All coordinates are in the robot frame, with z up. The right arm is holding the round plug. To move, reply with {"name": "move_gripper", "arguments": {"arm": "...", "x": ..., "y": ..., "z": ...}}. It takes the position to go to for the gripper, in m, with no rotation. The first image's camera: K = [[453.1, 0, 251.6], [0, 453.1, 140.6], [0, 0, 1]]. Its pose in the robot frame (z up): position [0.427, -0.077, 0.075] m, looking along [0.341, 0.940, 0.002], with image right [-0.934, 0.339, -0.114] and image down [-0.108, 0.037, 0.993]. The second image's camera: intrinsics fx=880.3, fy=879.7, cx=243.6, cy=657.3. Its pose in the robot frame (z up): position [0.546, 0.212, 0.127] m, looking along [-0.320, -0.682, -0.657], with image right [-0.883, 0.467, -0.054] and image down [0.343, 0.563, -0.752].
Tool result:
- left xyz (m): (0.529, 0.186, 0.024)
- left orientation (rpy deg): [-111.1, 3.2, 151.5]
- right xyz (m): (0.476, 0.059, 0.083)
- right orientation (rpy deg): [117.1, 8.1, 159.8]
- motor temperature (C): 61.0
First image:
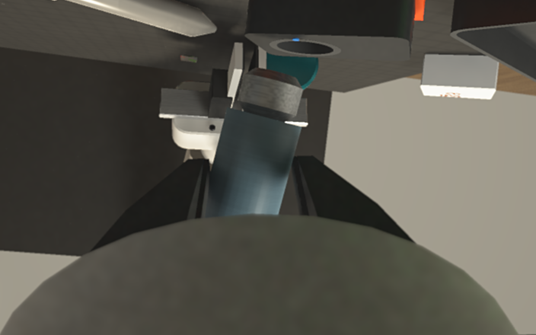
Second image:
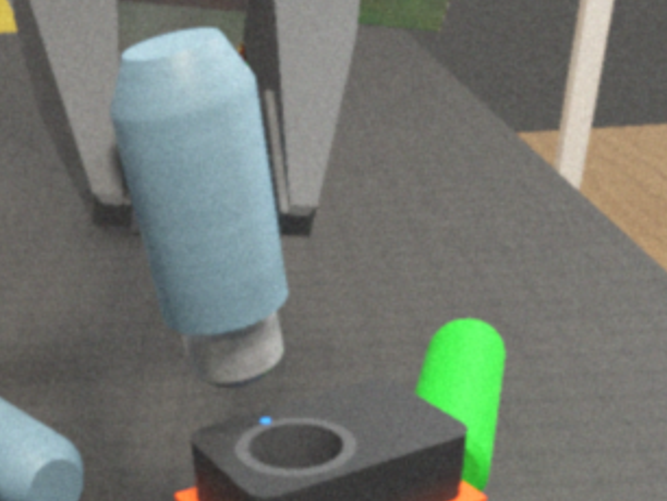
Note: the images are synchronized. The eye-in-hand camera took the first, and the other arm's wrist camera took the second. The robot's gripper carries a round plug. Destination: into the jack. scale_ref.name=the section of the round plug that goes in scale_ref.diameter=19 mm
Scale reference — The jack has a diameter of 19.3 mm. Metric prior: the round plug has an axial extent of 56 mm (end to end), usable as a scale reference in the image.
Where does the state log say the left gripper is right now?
(0.529, 0.186, 0.024)

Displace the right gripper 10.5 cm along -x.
{"name": "move_gripper", "arguments": {"arm": "right", "x": 0.371, "y": 0.059, "z": 0.083}}
